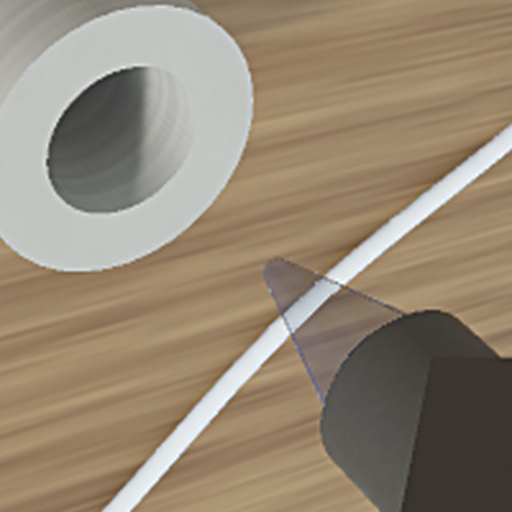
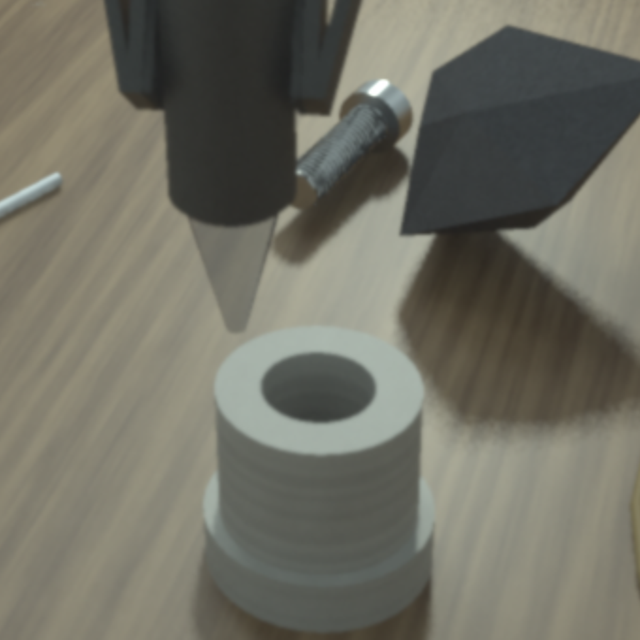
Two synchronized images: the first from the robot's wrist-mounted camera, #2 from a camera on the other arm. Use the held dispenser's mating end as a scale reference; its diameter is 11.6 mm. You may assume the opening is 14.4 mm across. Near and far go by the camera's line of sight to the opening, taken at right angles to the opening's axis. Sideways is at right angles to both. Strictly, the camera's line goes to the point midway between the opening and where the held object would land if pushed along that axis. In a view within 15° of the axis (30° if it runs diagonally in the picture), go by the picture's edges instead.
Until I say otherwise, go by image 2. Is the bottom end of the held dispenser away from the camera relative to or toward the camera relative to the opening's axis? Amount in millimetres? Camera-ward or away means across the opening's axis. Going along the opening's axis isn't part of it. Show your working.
Image 2: leading end at (236, 327), opening at (318, 386)
Image 1: leading end at (274, 269), opening at (123, 140)
Let g be the gap along the axis, d the offset away from image 2's camera, and s the offset to the right in image 2
s ≈ -9.8 mm
In image 2 it looks 6.7 mm out along the axis: 0.79 g + 0.61 d + 0.02 s = 6.7
In image 1 it looks 1.3 mm across the axis (right is positive): -0.92 d + 0.4 s = 1.3
Solving: g = 13.1 mm, d = -5.7 mm
Answer: toward, 5.7 mm

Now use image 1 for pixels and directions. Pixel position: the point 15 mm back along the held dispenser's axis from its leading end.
(369, 362)

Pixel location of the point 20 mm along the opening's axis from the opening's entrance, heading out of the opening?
(238, 255)

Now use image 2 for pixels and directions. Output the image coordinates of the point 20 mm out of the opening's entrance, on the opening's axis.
(318, 252)

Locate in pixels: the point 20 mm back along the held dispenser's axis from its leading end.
(232, 183)

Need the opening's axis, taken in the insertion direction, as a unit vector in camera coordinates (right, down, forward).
[0.06, 0.87, 0.48]

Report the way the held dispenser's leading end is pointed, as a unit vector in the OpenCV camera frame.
[0.06, 0.87, 0.48]

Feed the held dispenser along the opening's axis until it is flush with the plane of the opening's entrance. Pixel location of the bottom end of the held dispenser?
(238, 415)

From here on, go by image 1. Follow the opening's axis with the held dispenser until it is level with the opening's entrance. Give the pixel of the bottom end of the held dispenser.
(200, 196)

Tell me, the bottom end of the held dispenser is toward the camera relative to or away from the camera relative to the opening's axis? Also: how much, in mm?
away, 11.3 mm

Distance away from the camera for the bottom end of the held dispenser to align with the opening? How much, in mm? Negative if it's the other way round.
-11.3
